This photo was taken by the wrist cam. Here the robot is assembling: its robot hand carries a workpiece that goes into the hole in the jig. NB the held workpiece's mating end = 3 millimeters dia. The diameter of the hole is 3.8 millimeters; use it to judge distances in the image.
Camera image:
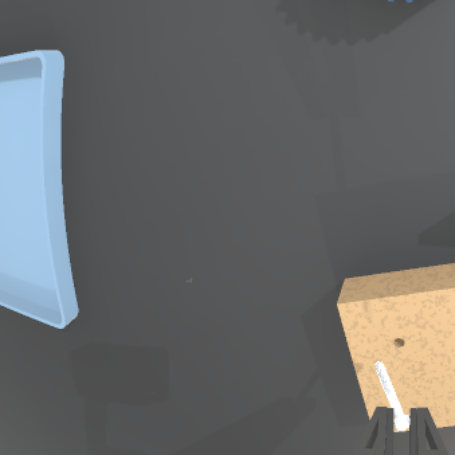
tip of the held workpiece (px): (379,364)
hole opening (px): (399,342)
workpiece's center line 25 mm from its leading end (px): (402,422)
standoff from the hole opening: 8.1 mm
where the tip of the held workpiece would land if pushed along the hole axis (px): (380,350)
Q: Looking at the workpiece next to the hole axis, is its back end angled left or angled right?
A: right
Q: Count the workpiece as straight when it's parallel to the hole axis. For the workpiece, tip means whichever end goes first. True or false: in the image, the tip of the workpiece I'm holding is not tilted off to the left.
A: False
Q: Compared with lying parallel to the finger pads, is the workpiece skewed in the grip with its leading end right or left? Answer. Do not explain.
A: left
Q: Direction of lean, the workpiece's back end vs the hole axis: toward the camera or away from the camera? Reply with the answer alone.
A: away
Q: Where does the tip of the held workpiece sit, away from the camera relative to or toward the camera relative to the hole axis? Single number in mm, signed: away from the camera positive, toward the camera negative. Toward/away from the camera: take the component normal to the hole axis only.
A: 3.6
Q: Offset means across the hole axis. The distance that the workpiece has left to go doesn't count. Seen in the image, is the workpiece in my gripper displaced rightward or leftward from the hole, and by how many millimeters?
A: Leftward, 6.4 mm
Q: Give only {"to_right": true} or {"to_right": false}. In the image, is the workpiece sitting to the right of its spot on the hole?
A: {"to_right": false}
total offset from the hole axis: 7.3 mm
